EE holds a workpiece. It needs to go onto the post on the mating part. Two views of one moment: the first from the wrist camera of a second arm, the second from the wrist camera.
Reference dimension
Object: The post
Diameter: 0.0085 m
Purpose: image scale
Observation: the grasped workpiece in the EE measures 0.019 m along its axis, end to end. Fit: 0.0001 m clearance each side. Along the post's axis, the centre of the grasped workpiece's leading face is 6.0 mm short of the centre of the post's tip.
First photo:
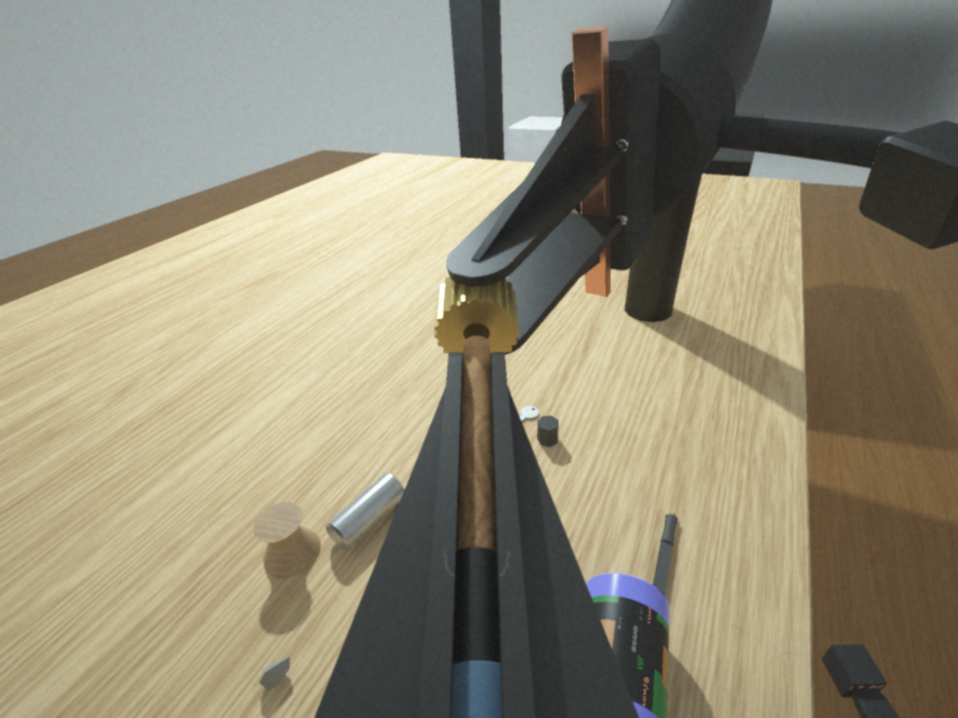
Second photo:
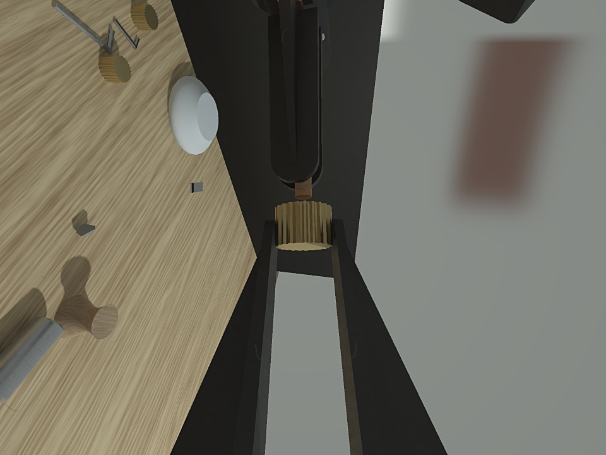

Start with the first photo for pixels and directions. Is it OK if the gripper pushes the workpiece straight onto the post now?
Yes. It's lined up and straight, so guide it straight on.
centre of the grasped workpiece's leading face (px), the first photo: [476, 333]
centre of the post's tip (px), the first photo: [476, 345]
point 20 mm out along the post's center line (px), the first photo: [476, 307]
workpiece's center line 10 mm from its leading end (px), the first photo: [476, 314]
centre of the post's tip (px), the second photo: [303, 197]
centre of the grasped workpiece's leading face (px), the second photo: [303, 208]
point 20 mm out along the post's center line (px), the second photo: [303, 236]
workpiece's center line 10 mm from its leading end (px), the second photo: [303, 228]
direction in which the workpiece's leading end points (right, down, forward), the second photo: [-0.02, -0.98, 0.21]
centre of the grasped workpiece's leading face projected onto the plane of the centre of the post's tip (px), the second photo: [303, 197]
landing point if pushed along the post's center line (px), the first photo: [476, 345]

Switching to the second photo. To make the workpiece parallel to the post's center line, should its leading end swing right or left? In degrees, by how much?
0°
